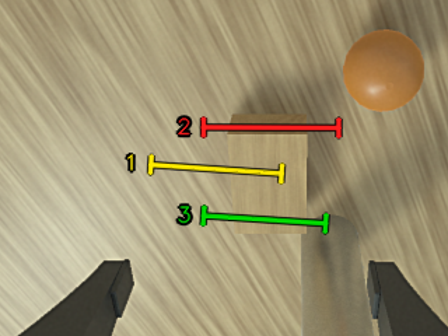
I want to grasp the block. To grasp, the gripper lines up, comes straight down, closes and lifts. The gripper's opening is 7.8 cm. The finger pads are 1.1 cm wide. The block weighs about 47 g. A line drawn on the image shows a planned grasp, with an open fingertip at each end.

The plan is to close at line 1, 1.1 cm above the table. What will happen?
A finger hits the block on the way in.
